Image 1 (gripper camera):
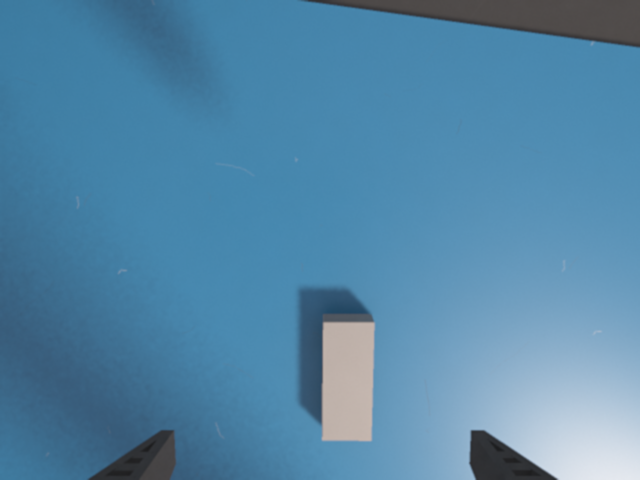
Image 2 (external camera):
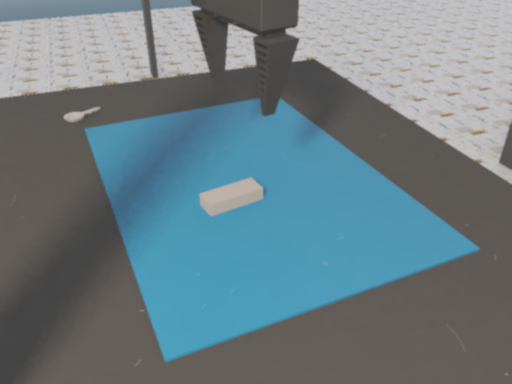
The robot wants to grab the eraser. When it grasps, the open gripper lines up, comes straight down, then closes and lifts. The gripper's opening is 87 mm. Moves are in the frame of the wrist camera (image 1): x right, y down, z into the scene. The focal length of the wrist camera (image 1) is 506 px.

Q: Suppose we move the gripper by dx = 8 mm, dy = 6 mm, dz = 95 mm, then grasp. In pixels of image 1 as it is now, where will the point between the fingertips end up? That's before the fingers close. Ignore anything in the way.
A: (338, 378)

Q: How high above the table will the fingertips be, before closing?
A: 9 mm

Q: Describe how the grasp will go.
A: It's held firmly, and lifts cleanly.
